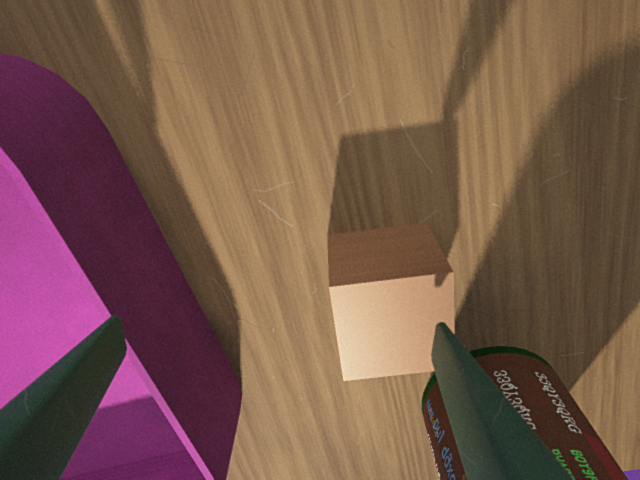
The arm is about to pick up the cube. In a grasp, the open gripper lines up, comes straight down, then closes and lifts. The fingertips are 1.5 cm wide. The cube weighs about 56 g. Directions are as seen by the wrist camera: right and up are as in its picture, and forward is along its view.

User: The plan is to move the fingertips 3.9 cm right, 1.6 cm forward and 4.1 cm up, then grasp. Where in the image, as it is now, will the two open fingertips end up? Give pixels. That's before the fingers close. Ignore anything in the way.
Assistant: (261, 198) and (537, 205)

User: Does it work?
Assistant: No

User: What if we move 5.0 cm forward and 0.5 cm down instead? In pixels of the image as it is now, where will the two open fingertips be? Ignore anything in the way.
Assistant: (177, 319) and (402, 324)

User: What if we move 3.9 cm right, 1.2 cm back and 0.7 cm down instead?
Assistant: (249, 369) and (587, 376)

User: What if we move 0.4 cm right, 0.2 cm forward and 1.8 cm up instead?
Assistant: (140, 273) and (446, 279)

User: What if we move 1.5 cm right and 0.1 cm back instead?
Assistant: (175, 333) and (485, 340)

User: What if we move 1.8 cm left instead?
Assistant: (64, 333) and (374, 339)
